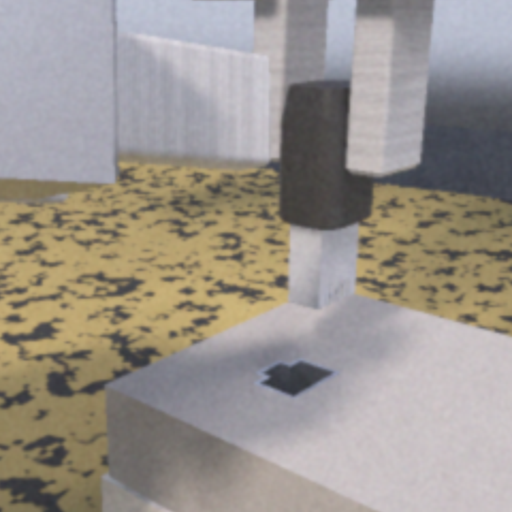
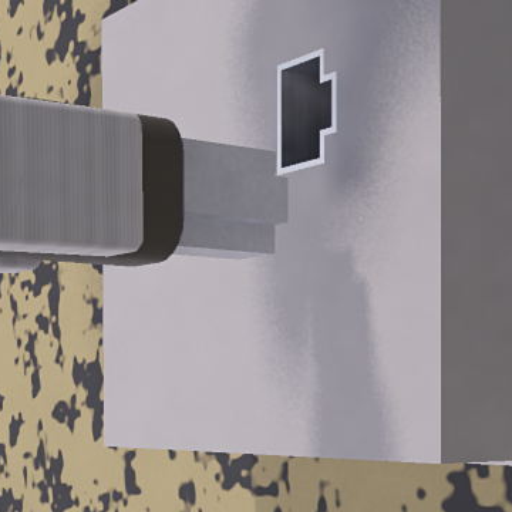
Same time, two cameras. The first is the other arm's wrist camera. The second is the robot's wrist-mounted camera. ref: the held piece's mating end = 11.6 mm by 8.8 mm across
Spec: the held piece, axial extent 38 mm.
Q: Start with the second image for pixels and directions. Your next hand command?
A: Move the held piece 11.4 mm up in the image and 7.6 mm away from the camera. Then guide it straight in.
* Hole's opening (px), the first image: x=297, y=377
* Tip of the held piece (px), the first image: x=321, y=297
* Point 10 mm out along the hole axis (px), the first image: x=300, y=325
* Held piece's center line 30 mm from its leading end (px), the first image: x=328, y=133
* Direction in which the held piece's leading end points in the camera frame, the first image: [0.03, 0.94, 0.35]
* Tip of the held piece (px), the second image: x=258, y=206
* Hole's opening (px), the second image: x=300, y=113
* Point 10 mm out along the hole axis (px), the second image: x=235, y=102
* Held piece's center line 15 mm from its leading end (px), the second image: x=151, y=194
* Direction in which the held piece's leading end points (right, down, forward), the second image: [0.84, -0.01, 0.54]
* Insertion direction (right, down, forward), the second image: [0.85, -0.01, 0.53]
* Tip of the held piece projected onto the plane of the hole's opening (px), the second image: x=324, y=213
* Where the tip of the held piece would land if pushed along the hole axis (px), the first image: x=318, y=348

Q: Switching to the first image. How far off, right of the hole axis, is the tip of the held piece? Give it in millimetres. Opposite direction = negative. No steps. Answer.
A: 3.5

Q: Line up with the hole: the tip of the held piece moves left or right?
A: Left
